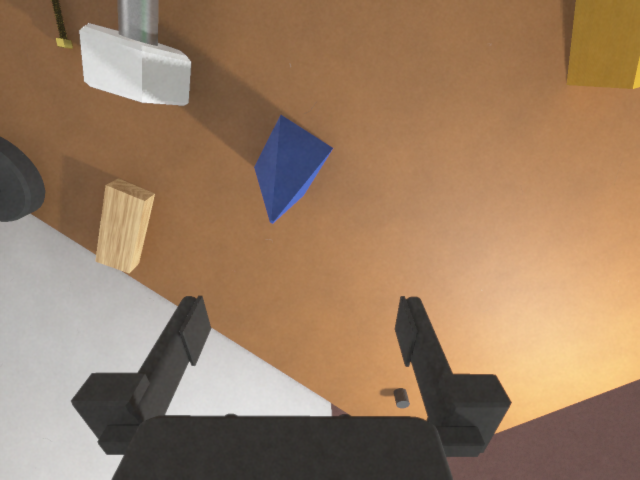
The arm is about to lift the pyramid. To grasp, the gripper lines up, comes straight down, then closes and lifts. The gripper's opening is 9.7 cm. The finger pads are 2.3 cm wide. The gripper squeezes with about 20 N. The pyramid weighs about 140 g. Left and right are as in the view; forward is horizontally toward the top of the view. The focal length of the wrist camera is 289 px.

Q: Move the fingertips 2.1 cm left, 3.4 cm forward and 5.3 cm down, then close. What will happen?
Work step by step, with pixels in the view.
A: Open fingertips: (192, 208) and (351, 208)
Their height above the table: 12.2 cm
Way in: clear.
The fingers overlap it by 1.6 cm from their tips.
Width at the pads: 1.1 cm
Once gripped, the pads press on it about 15° from head-on.
Weight: about 140 g
Center of mass: (289, 168), 0.0 cm horizontally from the middle of where it's gripped
The pads can hold that.
Answer: It's held firmly, and lifts cleanly.

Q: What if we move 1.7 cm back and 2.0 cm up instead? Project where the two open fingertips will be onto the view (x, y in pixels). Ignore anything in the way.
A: (200, 367) and (401, 368)

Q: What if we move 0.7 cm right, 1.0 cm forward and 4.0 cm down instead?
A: (237, 253) and (395, 253)
